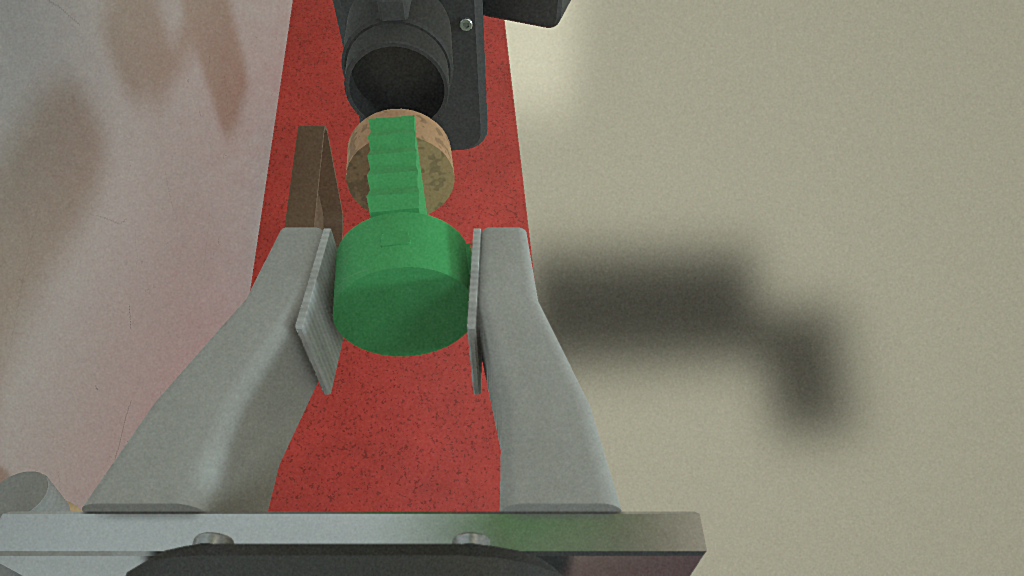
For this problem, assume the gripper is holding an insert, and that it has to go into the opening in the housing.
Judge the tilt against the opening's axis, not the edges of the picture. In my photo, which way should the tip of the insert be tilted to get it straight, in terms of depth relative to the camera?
Toward the camera
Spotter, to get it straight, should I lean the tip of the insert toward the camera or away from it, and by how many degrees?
Toward the camera, 2°
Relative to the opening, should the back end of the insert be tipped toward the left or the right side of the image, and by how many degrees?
Toward the left side, 2 degrees
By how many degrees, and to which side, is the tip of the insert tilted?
2° to the left
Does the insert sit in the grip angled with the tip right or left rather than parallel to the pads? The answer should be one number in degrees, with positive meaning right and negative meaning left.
-8
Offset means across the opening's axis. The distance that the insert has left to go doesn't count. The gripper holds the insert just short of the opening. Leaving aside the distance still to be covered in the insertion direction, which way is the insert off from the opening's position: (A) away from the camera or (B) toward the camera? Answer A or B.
B
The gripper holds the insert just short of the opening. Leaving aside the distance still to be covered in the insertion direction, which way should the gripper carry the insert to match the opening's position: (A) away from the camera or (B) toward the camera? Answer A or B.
A
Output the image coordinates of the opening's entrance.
x=397, y=90
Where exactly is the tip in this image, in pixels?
x=400, y=150
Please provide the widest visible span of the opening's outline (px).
96 px
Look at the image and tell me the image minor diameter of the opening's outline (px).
81 px
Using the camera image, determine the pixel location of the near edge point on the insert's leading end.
x=401, y=108
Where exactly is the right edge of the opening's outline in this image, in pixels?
x=444, y=94
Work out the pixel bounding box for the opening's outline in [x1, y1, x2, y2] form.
[349, 46, 444, 128]
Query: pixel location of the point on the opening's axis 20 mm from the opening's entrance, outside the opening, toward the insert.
x=395, y=132
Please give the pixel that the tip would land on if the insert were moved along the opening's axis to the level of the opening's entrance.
x=402, y=84
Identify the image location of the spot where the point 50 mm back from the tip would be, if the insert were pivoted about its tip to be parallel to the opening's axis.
x=394, y=304
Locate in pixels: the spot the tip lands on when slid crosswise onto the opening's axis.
x=394, y=156
